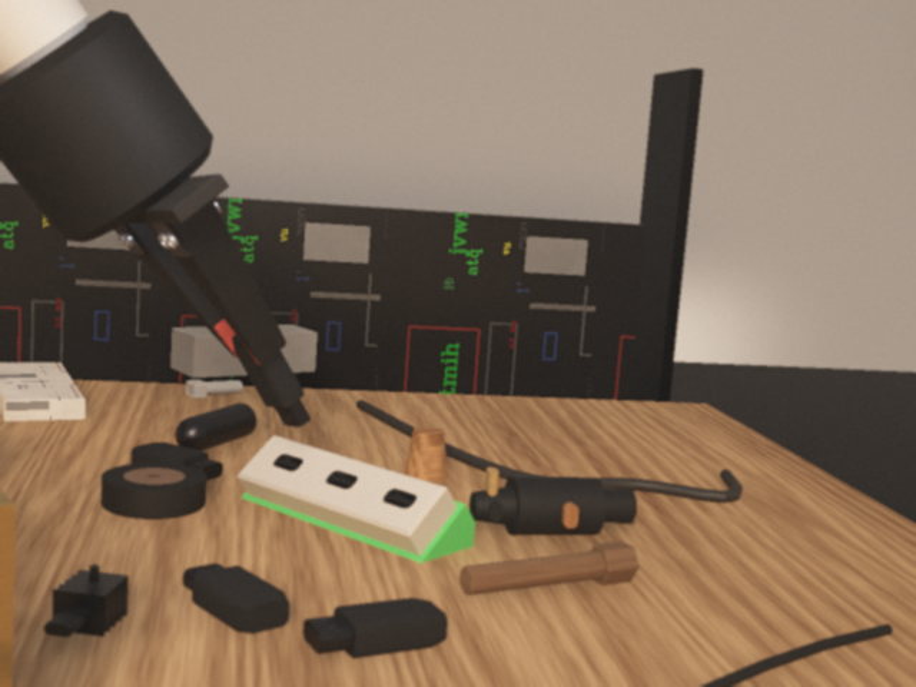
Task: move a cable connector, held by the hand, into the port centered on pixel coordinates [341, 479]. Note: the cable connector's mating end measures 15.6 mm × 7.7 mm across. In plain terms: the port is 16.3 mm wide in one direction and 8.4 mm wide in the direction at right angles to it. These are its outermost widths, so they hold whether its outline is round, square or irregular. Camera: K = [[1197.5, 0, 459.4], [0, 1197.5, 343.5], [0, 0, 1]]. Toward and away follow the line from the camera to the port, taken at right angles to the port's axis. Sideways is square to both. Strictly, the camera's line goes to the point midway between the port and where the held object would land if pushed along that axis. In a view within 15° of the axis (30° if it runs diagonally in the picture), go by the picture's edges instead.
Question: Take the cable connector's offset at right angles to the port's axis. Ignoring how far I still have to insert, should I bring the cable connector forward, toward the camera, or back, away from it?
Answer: I should bring it forward.
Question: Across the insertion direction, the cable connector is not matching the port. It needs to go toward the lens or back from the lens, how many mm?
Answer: Toward the lens, 18.0 mm.
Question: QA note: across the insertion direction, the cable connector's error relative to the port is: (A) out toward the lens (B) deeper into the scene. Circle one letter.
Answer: B
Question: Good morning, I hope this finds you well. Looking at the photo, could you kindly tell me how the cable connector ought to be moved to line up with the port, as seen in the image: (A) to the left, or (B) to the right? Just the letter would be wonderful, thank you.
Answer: B
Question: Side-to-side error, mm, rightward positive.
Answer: -3.6 mm
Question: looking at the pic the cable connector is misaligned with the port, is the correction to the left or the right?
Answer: to the right
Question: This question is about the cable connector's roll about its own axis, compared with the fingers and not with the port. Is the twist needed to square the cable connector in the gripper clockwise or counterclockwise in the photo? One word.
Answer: clockwise
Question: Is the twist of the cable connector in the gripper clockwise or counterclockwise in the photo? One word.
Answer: counterclockwise
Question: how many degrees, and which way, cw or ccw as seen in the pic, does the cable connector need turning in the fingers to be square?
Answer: 6° cw
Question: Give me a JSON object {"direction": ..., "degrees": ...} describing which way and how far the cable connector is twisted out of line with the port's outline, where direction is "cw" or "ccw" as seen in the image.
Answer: {"direction": "cw", "degrees": 6}
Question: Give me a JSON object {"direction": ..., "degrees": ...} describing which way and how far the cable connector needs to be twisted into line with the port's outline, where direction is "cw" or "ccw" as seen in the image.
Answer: {"direction": "ccw", "degrees": 6}
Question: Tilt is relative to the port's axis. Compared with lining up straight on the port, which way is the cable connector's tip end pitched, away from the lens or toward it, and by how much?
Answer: Toward the lens, 16°
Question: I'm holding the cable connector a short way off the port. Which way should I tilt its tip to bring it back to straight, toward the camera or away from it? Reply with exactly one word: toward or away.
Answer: away
